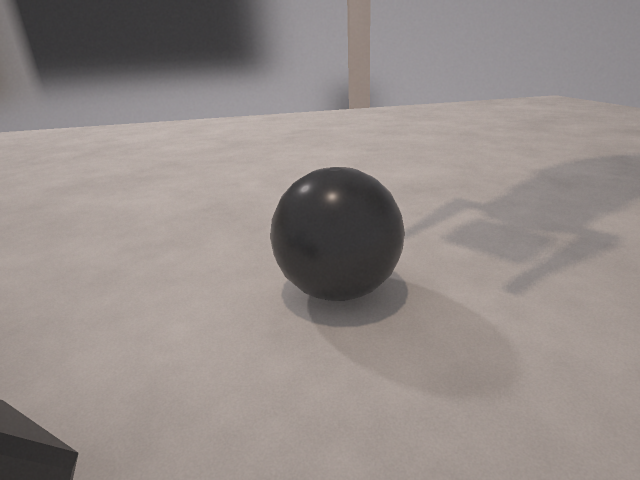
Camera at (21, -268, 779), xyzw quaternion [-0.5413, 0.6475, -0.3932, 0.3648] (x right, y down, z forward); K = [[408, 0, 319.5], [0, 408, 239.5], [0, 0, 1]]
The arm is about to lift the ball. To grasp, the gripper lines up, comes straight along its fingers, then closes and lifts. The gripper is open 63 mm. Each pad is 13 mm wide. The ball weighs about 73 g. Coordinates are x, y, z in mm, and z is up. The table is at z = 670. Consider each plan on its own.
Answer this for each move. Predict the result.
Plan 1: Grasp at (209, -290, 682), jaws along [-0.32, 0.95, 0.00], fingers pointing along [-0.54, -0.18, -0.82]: It slips out as the fingers close.
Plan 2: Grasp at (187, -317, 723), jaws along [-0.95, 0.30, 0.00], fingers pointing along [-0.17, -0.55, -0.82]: It slips out of the fingers as they lift.
